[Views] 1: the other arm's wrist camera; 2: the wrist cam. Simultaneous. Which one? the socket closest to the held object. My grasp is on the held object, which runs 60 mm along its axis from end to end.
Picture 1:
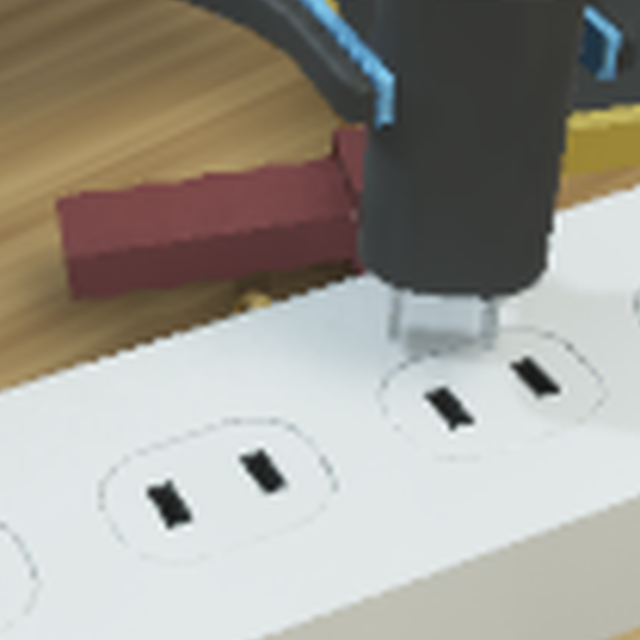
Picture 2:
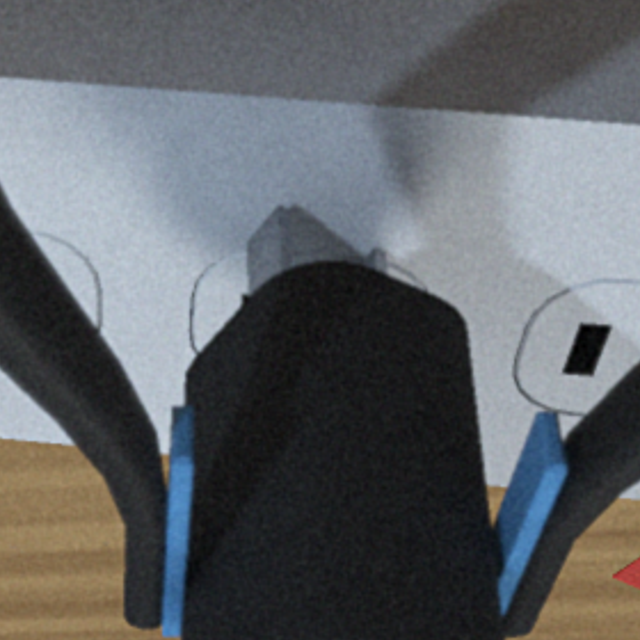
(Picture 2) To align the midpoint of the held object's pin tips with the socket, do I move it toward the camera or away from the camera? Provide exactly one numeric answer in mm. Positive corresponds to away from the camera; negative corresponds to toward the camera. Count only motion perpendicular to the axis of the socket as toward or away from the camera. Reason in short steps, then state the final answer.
Picture 2: leading end at (316, 244), socket at (308, 325)
Picture 1: leading end at (441, 333), socket at (491, 392)
Let g be the gap along the axis, d the offset away from picture 2's camera, and s the offset to the right in picture 2
s ≈ 0.3 mm
In picture 2 it looks -8.9 mm out along the axis: 0.7 g + 0.71 d = -8.9
In picture 1 it looks 7.9 mm out along the axis: 0.77 g - 0.54 d + 0.34 s = 7.9
Solving: g = 0.8 mm, d = -13.3 mm
=> +13.3

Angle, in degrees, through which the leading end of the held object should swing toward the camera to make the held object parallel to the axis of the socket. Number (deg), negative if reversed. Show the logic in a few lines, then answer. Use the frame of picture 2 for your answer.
If it were straight, the held object would be seen about 42° from end-on
It's seen about 46° from end-on
Its rear end leans 46 - 42 = 4° away from the camera, so its leading end points toward the camera
=> -4

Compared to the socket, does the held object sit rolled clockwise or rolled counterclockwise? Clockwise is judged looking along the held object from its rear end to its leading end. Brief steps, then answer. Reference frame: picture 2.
Across its leading end, its midline runs from (262, 220) to (368, 267)
Matched to the socket, that would run from (252, 243) to (380, 245)
So it's rolled about 28° clockwise
=> clockwise

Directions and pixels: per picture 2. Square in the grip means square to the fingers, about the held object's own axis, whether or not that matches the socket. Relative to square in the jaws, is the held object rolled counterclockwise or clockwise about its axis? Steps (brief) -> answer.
Across its leading end, its midline runs from (262, 220) to (368, 267)
Square in the fingers, that would run from (252, 243) to (380, 245)
So it's rolled about 28° clockwise
=> clockwise

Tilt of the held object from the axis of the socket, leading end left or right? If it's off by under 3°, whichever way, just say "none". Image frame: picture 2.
left

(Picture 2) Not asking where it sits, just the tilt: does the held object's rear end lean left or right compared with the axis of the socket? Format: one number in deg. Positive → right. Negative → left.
+5
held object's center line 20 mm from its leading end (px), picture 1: (454, 210)
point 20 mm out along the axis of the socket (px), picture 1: (491, 267)
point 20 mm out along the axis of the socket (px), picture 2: (298, 454)
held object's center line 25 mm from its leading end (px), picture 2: (325, 423)
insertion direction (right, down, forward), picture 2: [0.13, -0.82, 0.56]
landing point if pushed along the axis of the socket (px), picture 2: (316, 239)
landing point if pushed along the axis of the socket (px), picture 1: (441, 338)
